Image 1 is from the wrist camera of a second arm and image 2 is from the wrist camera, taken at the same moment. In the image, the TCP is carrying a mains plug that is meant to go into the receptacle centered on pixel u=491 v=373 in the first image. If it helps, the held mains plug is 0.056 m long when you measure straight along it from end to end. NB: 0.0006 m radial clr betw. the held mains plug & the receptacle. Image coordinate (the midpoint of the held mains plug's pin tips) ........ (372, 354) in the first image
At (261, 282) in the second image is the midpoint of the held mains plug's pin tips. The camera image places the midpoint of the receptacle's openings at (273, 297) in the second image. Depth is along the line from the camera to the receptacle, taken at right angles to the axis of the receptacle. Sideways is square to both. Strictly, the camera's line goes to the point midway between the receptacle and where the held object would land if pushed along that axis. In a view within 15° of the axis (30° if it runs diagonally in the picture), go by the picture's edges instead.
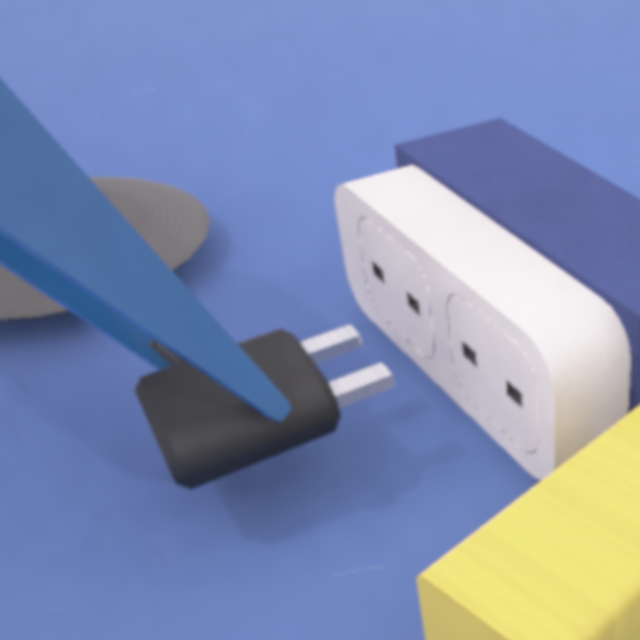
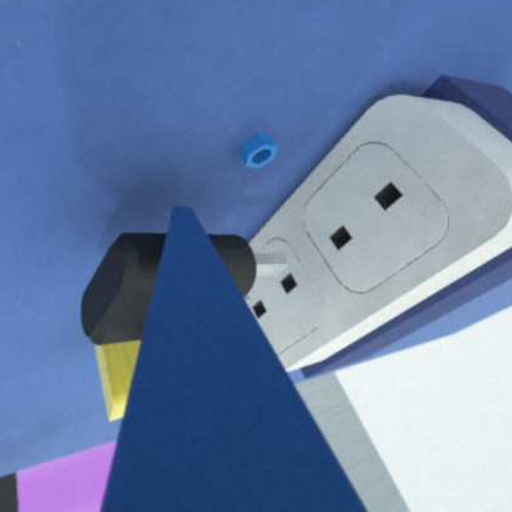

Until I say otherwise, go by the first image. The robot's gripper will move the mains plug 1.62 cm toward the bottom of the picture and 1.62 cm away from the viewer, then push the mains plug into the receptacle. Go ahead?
Not yet. That move goes the wrong way. Swing the mains plug's tail end 5° toward the viewer, pivoting on its tip. Turn it 2° clockwise, as seen from its tail end. Move the mains plug 1.62 cm toward the bottom of the picture and 1.62 cm toward the viewer. Then push it straight in.

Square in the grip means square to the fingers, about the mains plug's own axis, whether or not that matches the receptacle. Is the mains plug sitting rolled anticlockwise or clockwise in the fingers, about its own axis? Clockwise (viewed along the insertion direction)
Clockwise
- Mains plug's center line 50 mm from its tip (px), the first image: (180, 425)
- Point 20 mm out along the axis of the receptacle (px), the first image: (424, 401)
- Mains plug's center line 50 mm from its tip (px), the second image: (122, 290)
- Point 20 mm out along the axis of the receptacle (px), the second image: (232, 305)
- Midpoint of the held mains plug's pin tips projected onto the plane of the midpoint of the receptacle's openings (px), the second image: (310, 273)
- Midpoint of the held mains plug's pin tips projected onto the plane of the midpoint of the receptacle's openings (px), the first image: (446, 326)

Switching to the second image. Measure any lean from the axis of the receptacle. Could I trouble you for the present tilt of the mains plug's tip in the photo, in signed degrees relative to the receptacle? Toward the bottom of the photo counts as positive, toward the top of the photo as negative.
+5°

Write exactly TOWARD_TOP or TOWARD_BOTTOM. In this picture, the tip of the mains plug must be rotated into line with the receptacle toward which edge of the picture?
TOWARD_TOP
